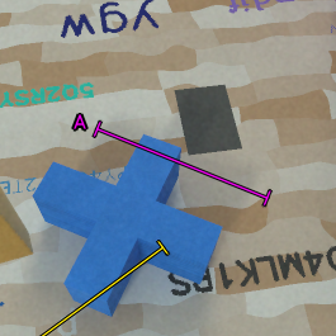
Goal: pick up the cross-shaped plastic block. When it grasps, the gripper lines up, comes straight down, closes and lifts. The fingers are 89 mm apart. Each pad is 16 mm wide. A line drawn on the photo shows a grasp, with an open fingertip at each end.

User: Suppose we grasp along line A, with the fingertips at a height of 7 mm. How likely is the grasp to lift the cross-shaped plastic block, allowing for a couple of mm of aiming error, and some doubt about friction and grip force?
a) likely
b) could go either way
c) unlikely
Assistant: a
